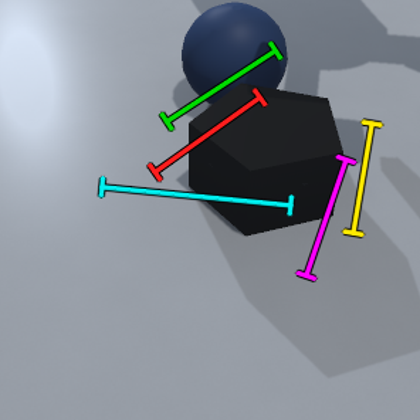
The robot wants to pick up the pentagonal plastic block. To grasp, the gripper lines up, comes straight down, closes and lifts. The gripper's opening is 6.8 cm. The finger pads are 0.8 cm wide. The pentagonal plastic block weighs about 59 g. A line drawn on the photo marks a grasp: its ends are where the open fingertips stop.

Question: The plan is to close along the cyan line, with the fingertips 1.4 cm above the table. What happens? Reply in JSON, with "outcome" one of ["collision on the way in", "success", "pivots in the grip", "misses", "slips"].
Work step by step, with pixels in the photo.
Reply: Open fingertips: [102, 187] and [290, 205]
Way in: a finger hits the pentagonal plastic block at [295, 161].
Answer: {"outcome": "collision on the way in"}
